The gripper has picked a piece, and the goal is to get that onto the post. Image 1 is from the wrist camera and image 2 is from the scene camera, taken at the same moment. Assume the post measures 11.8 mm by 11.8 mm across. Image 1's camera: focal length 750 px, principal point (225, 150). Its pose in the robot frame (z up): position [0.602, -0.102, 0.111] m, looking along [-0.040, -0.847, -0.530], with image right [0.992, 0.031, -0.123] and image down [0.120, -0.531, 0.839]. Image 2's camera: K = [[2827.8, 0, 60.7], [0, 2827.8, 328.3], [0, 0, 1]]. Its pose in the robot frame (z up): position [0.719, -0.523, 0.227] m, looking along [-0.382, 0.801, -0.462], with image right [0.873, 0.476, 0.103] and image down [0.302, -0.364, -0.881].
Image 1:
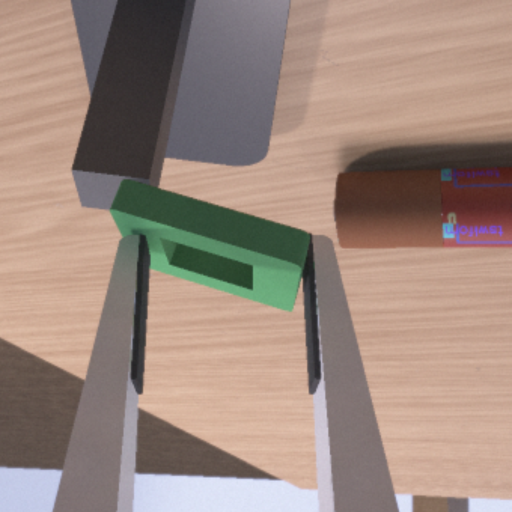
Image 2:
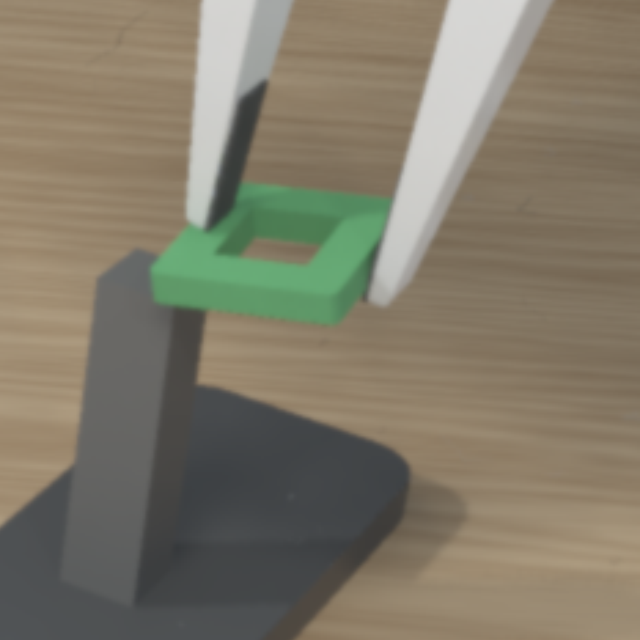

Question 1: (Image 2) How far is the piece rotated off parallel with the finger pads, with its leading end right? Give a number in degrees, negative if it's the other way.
+18

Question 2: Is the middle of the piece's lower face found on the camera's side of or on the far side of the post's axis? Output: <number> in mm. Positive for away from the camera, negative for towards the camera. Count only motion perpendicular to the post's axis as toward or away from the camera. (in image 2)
-4.3

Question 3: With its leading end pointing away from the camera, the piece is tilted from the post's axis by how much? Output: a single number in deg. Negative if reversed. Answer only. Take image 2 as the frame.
+3

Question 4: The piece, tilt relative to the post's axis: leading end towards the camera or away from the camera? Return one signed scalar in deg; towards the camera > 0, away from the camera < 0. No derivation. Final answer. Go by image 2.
-3

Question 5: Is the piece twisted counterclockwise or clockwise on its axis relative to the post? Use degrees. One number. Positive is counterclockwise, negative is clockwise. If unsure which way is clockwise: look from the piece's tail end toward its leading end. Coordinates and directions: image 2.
+2

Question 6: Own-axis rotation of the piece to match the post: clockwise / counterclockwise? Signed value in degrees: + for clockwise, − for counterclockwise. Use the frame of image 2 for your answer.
+2

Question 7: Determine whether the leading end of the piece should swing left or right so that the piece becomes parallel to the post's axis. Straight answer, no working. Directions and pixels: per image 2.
Left

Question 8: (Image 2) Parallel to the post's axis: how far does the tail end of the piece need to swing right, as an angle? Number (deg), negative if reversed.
+13
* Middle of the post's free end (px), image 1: (113, 193)
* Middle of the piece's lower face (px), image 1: (218, 235)
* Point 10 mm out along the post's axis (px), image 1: (100, 252)
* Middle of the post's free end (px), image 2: (155, 275)
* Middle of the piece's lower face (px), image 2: (282, 267)
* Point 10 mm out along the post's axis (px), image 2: (163, 209)
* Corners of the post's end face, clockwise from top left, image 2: (96, 277), (136, 247), (212, 272), (174, 303)
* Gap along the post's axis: 6.0 mm
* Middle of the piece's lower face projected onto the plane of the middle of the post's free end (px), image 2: (276, 306)
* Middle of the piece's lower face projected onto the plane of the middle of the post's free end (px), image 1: (223, 200)

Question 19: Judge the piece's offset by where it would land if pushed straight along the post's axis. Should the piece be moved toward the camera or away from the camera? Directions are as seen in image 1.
away from the camera

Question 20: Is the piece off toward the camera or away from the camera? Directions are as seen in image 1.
toward the camera
